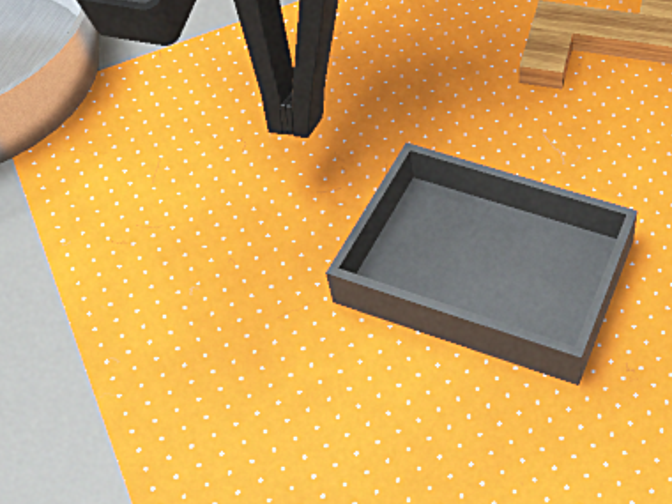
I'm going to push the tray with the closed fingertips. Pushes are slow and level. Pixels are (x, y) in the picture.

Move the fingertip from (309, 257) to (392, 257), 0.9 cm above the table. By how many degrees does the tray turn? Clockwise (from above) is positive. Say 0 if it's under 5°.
0
